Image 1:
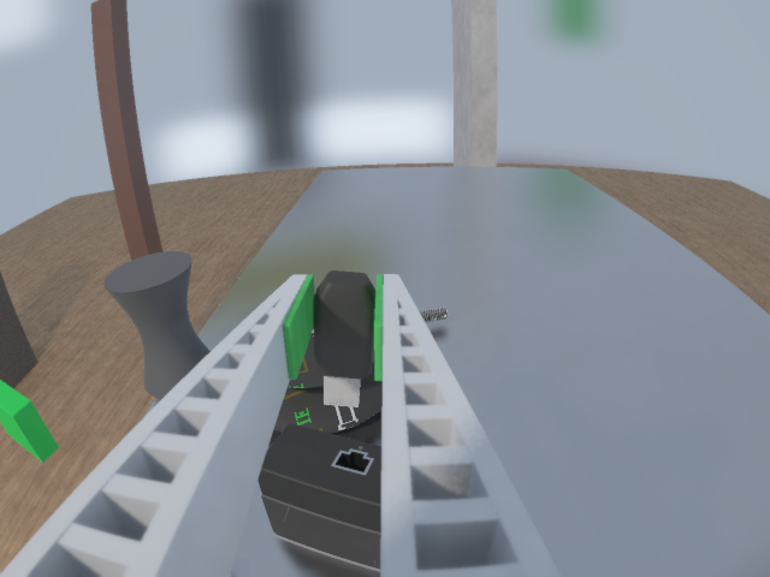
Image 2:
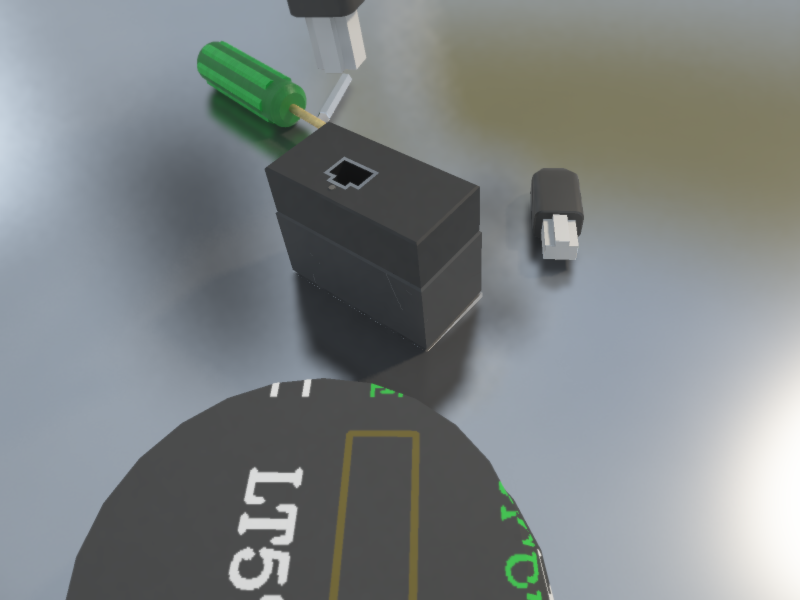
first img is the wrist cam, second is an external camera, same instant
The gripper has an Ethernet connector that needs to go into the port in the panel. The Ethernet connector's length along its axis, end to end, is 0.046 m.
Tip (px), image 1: (341, 400)
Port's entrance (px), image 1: (352, 462)
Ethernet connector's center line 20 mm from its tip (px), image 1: (343, 352)
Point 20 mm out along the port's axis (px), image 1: (349, 425)
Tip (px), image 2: (342, 64)
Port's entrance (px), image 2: (351, 172)
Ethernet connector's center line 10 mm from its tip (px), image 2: (333, 27)
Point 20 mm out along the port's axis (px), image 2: (341, 116)
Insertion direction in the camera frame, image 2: [0.08, 0.65, 0.76]
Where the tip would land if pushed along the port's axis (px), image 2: (359, 167)
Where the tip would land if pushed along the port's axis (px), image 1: (348, 468)
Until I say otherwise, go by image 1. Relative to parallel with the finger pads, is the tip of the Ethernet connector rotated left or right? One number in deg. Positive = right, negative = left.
-5
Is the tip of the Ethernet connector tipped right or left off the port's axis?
Left
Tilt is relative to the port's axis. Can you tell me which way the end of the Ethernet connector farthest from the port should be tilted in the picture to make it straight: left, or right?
Left
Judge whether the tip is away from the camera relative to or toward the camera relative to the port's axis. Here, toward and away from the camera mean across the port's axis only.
Toward
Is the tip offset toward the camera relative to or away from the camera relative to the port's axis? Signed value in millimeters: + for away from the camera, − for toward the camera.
-2.9
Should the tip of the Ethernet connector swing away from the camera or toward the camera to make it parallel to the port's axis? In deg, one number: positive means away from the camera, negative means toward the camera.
-5
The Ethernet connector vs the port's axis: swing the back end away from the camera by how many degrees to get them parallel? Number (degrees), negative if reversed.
5
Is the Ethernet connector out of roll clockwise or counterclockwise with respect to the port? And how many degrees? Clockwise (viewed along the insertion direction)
Counterclockwise, 19°
